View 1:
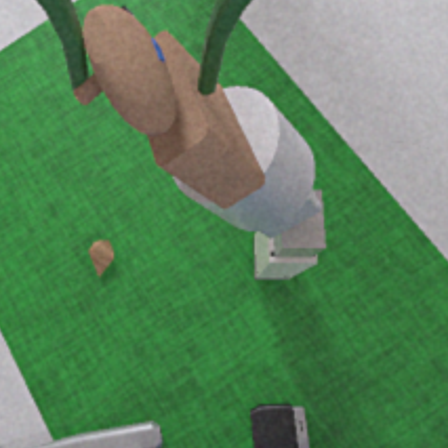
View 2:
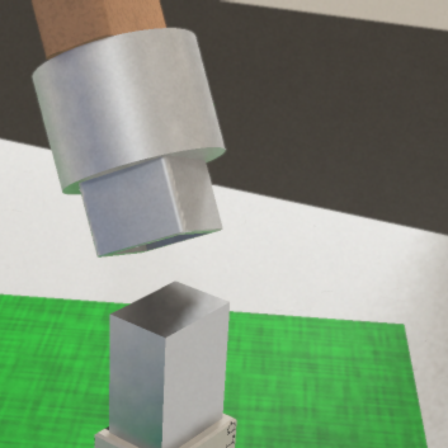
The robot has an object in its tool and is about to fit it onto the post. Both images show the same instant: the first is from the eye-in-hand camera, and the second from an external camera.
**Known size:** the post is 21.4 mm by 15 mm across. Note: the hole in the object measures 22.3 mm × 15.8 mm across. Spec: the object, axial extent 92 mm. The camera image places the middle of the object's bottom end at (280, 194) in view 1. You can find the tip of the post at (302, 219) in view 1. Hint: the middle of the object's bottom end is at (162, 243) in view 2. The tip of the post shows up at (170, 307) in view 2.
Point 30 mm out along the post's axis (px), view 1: (317, 199)
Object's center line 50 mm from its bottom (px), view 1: (203, 128)
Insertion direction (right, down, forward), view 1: [0.16, 0.25, 0.95]
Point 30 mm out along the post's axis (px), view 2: (175, 172)
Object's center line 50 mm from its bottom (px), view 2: (103, 18)
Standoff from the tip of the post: 10.0 mm
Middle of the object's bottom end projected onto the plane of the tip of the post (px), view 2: (161, 285)
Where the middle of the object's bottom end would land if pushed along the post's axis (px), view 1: (277, 200)

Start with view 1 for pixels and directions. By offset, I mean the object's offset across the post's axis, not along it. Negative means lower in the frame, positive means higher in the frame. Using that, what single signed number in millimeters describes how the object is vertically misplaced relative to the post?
+7.1 mm

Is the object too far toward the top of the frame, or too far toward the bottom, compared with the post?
Too far toward the top

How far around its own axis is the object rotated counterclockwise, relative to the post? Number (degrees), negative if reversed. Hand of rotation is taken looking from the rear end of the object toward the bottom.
23

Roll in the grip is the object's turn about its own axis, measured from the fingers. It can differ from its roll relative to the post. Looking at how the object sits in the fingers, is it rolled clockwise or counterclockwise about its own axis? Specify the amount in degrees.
Counterclockwise, 15 deg

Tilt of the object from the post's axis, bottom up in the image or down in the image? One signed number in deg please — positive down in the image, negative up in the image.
10

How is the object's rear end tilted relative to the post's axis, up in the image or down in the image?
Up

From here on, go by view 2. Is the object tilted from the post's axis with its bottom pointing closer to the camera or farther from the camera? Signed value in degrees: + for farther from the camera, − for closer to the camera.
-28

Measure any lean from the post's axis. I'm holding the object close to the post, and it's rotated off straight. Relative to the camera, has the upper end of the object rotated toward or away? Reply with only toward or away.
away
